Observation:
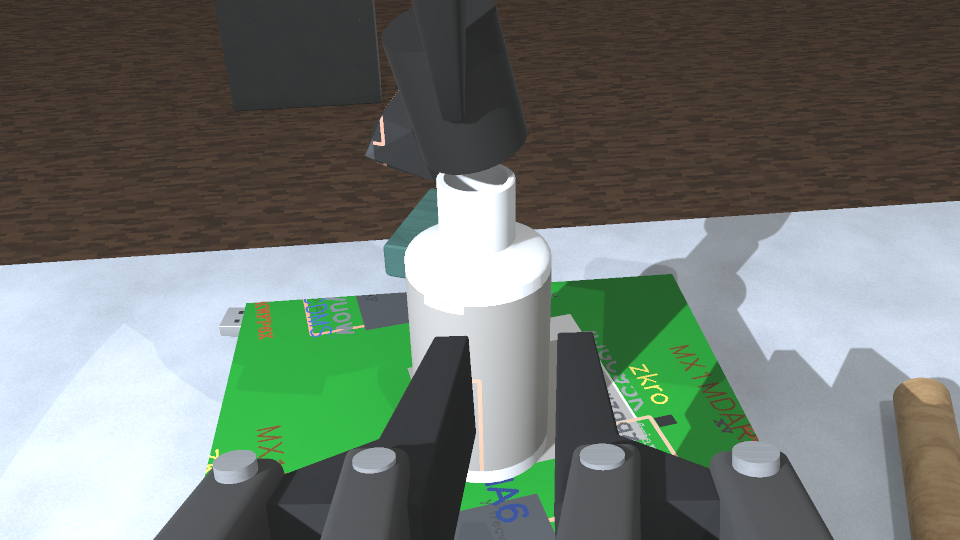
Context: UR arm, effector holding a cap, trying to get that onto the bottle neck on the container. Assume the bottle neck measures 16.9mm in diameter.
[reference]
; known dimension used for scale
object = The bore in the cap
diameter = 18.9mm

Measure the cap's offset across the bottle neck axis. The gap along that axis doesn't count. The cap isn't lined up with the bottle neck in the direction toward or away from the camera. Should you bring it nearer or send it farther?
Nearer

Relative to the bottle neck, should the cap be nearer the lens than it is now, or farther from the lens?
Nearer

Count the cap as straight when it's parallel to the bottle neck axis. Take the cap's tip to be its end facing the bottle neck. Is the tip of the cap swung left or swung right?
It's swung right.

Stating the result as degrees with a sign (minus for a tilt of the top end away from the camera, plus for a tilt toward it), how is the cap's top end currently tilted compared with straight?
+8°
